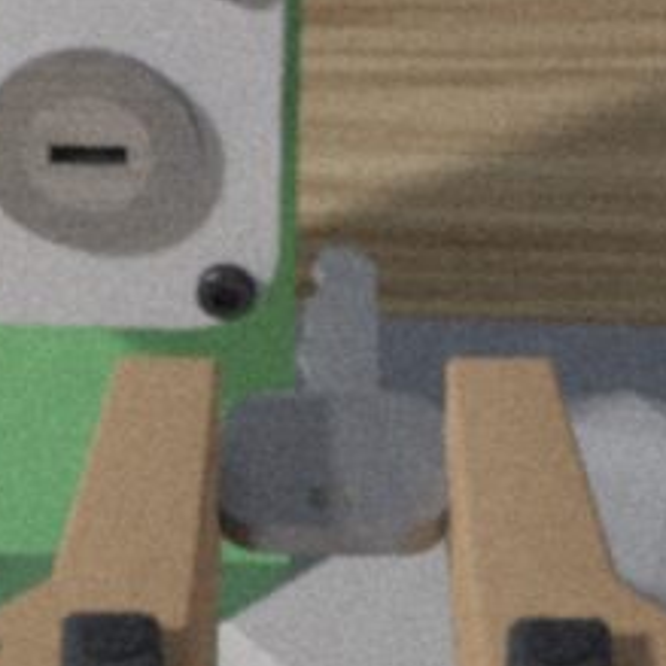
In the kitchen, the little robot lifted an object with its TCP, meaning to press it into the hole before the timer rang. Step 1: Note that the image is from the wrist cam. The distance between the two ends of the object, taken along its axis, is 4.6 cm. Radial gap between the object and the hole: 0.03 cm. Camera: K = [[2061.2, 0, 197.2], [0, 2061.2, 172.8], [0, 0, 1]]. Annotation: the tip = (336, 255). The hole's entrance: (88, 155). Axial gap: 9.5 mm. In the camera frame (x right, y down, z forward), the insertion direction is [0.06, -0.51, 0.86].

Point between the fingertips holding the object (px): (333, 444)
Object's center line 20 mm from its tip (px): (335, 366)
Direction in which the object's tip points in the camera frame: [0.07, -0.48, 0.88]
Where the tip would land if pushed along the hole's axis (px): (336, 206)
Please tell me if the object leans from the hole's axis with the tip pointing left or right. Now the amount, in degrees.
1° right
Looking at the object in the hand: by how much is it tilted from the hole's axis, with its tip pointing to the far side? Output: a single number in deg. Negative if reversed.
2
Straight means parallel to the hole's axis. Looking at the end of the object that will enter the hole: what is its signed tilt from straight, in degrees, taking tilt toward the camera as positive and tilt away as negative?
-2°
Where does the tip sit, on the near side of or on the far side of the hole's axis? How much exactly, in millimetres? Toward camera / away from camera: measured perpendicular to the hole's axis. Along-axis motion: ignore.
3 mm to the far side
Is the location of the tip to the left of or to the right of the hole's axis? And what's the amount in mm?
26 mm right
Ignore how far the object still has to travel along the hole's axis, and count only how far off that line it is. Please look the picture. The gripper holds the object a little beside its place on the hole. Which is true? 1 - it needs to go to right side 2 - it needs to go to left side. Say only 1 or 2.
2
